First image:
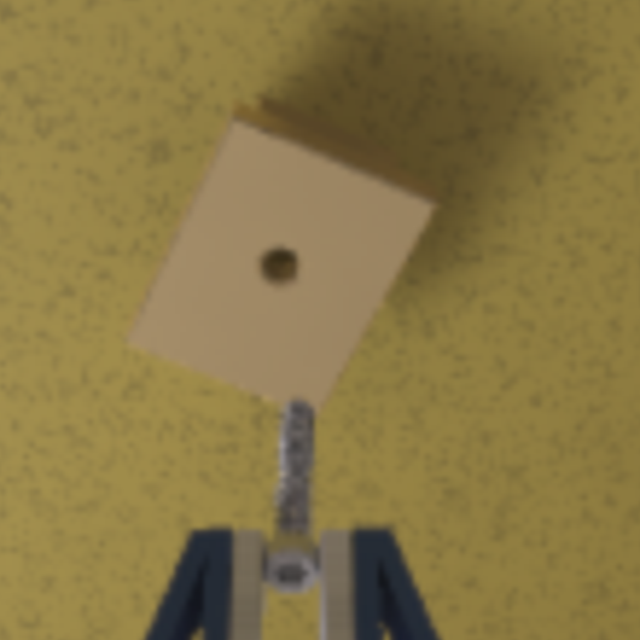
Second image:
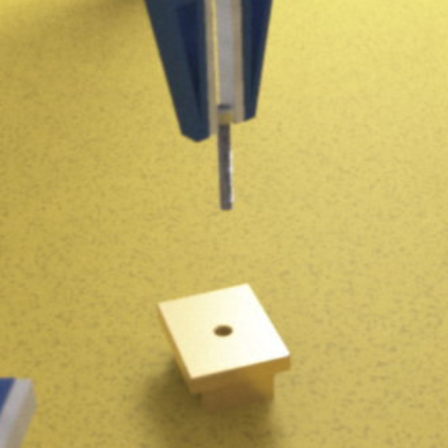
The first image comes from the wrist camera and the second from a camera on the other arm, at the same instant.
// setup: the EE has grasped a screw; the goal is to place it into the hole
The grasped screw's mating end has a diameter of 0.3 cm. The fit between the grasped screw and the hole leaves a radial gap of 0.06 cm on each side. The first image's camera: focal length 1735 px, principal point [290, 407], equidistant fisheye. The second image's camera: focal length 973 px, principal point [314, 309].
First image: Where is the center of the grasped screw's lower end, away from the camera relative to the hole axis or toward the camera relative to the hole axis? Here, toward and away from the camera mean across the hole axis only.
toward
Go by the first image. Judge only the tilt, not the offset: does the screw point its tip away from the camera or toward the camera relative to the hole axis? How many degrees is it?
toward, 0.8 degrees
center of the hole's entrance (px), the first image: [280, 267]
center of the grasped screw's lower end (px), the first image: [298, 411]
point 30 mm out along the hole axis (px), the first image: [275, 413]
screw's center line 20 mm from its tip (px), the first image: [292, 547]
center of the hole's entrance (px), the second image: [223, 330]
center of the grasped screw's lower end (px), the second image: [226, 208]
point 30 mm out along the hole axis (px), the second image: [218, 226]
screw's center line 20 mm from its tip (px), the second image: [223, 122]
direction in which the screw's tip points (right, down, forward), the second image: [-0.02, 0.81, 0.58]
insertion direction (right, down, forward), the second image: [-0.02, 0.80, 0.60]
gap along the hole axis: 38.0 mm
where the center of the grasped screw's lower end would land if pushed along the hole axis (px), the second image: [231, 344]
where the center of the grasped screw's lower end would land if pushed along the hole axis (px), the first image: [301, 223]
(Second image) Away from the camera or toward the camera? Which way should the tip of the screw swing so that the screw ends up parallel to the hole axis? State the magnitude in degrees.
away, 1.2 degrees
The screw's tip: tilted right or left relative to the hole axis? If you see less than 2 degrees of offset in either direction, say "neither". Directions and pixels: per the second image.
neither
